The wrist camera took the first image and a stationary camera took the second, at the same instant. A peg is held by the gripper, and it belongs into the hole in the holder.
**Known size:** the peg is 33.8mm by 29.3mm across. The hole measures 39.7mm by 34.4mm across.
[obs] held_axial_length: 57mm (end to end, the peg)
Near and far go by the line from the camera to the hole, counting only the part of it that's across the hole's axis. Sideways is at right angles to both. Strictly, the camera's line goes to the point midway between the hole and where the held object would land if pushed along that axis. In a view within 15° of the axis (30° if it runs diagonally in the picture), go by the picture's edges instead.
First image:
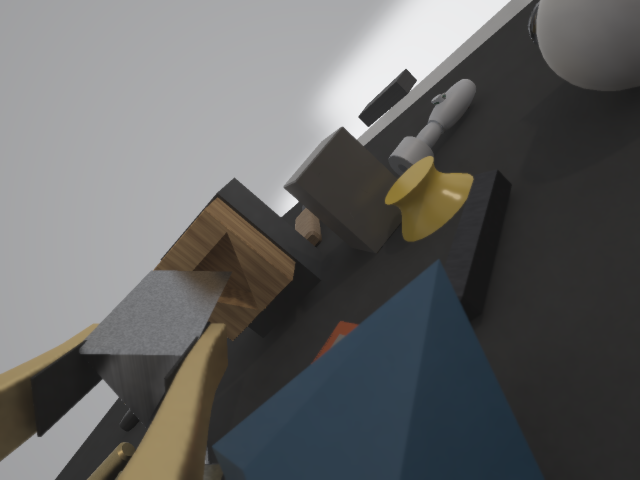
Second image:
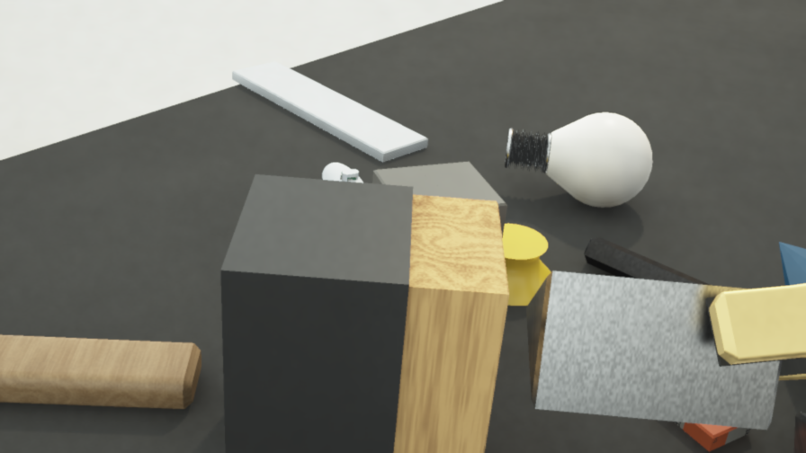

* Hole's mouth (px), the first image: [219, 279]
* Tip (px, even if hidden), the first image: [194, 290]
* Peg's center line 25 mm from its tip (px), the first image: [174, 321]
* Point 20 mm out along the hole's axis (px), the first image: [207, 299]
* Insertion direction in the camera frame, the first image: [0.00, -0.32, 0.95]
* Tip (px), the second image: [534, 327]
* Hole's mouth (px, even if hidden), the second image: [490, 327]
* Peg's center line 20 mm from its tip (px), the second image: [616, 335]
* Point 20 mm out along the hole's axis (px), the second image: [569, 333]
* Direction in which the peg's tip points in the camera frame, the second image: [-1.00, -0.09, -0.01]
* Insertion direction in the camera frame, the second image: [-1.00, -0.08, -0.01]
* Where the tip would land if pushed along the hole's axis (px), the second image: [495, 324]
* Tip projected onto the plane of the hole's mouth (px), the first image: [200, 281]
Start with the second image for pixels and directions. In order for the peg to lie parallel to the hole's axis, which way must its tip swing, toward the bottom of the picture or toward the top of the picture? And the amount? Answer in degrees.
Down, 1°
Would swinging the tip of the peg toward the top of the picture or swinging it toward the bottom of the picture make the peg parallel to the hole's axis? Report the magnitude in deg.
Down, 1°
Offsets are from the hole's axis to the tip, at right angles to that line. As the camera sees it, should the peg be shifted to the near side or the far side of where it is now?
the far side
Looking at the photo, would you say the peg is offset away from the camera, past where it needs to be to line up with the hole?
No
